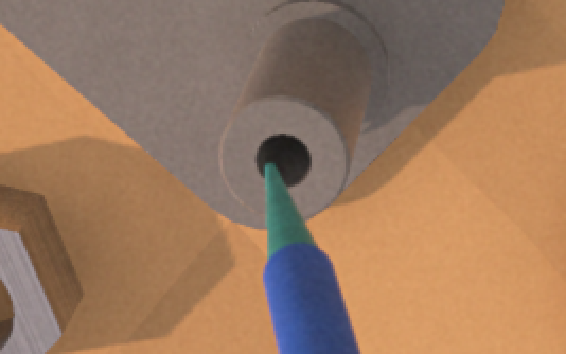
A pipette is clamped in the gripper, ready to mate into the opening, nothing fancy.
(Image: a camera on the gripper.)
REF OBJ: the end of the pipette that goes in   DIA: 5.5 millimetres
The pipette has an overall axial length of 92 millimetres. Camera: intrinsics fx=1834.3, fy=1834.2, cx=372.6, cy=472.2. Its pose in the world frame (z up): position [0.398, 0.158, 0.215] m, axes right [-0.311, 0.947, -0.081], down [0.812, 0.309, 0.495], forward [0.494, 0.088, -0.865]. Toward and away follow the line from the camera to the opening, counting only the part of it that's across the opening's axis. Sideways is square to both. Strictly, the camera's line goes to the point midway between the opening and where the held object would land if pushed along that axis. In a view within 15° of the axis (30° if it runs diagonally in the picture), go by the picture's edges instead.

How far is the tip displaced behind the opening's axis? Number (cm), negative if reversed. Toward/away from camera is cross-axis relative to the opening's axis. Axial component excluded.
-0.18

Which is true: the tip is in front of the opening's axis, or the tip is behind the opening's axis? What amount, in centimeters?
In front, 0.18 cm

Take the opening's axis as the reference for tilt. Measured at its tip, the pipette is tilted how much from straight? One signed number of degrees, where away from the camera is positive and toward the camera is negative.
+6°

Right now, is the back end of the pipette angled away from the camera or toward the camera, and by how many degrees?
Toward the camera, 6 degrees

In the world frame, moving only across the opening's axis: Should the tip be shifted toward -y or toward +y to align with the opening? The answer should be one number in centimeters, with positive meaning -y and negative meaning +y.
-0.10

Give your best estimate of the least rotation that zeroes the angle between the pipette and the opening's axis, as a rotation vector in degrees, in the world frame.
[11, 5, 0]

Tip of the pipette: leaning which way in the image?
Left

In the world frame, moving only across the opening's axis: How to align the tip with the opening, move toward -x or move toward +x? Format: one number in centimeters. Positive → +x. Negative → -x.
+0.19
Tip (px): (270,168)
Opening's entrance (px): (283,160)
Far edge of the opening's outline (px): (274,185)
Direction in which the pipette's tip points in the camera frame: [-0.14, -0.47, 0.87]
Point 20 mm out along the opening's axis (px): (259,230)
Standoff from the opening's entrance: 0.79 cm
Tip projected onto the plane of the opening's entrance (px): (279,142)
